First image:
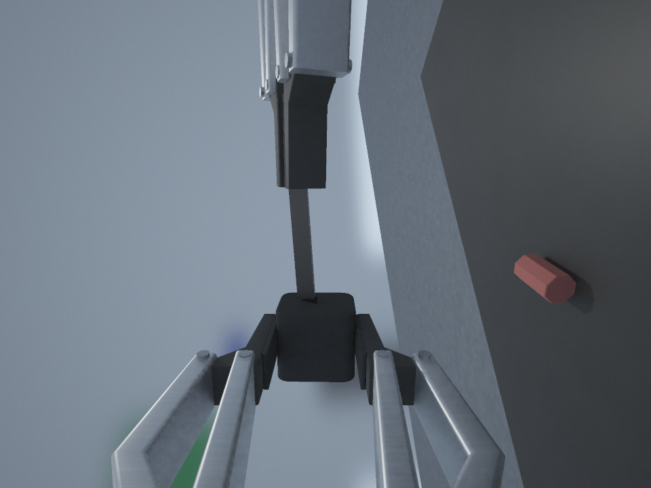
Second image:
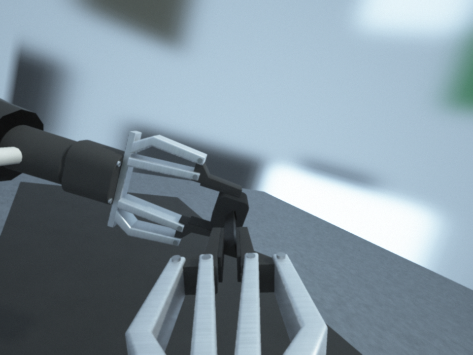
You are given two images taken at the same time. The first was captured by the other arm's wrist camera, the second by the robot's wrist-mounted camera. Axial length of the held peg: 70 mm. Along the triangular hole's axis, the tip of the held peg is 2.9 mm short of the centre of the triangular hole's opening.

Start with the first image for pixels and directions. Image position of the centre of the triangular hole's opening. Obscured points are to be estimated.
x=311, y=300

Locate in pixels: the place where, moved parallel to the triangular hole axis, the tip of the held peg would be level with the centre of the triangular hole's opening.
x=308, y=301

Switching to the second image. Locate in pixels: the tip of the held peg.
x=231, y=215

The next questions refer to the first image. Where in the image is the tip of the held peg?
x=308, y=295

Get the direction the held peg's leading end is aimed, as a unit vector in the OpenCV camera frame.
[0.06, 0.97, 0.22]

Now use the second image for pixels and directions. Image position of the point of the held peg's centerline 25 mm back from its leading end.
x=231, y=225

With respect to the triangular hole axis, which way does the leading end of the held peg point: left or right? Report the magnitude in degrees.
0°

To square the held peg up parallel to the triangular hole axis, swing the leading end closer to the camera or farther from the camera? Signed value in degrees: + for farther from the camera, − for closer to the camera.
-3

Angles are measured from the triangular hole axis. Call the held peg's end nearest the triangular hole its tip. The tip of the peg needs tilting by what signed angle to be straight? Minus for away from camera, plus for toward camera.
+3°

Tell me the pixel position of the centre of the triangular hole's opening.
x=233, y=216

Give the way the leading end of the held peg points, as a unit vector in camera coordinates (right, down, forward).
[-0.02, -0.16, 0.99]

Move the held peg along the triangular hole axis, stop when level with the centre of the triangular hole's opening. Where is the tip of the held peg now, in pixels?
x=231, y=214

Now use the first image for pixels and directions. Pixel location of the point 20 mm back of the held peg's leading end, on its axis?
x=305, y=254

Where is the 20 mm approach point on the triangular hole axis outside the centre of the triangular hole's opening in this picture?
x=311, y=259

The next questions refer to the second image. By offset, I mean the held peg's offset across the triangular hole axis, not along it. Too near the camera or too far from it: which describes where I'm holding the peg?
Too near the camera.

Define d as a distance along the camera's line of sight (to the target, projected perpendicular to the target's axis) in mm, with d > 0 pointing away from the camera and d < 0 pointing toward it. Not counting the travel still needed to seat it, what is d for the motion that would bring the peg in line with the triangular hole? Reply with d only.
1.6

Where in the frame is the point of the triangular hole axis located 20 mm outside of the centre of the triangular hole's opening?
x=233, y=225
